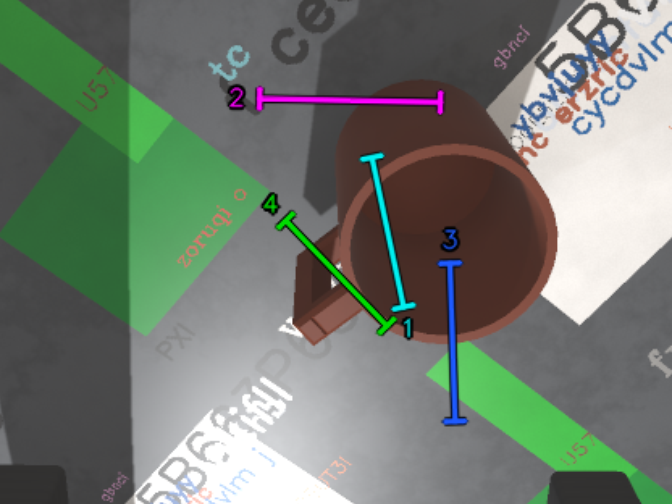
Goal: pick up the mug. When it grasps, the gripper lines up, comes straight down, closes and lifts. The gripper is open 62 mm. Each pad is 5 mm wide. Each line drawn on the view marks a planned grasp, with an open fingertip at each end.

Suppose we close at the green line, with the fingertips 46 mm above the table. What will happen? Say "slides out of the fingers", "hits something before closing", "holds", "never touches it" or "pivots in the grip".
holds
